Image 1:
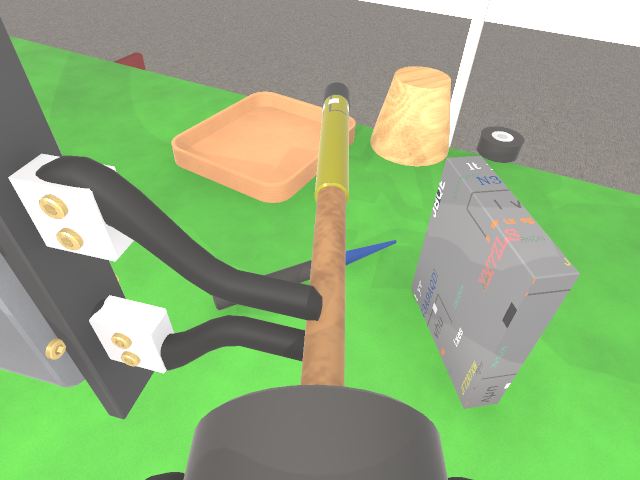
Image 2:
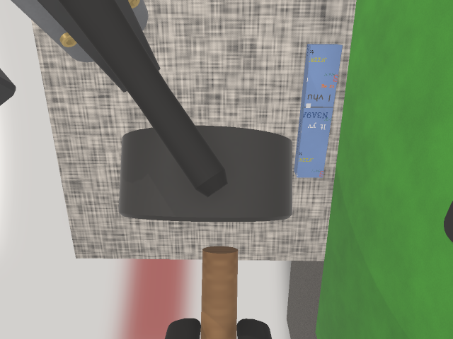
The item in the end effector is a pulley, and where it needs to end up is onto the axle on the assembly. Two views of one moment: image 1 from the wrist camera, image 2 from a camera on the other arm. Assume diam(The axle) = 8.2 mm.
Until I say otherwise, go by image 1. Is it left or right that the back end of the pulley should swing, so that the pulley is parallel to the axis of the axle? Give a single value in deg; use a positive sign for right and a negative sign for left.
-2

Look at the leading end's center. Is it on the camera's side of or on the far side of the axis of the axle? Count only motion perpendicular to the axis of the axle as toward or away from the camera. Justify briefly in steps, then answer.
Image 1: leading end at (316, 443), axle at (321, 406)
Image 2: leading end at (206, 215), axle at (220, 249)
Let g be the gap along the axis, d the offset away from image 1's camera, and s the offset to the right in image 1
s ≈ -0.4 mm
In image 1 it looks 5.6 mm out along the axis: 0.89 g + 0.45 d = 5.6
In image 2 it looks -3.3 mm across the axis (right is positive): 1.0 d + 0.01 s = -3.3
Solving: g = 8.0 mm, d = -3.3 mm
So: Camera's side

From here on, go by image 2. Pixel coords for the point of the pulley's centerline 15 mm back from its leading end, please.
(208, 151)

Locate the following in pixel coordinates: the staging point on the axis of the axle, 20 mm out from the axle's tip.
(221, 163)

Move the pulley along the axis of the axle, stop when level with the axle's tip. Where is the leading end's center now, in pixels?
(206, 249)

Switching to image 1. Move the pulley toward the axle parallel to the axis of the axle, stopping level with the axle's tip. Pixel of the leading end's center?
(319, 397)
